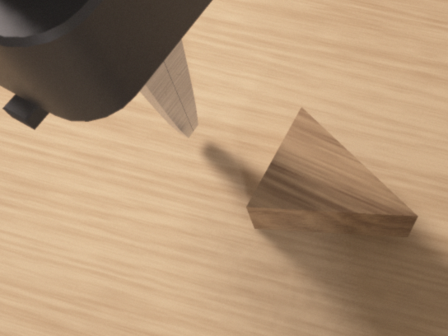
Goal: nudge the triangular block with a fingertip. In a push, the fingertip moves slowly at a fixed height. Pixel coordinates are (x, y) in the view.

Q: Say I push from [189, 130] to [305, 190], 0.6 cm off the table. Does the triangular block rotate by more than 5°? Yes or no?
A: No
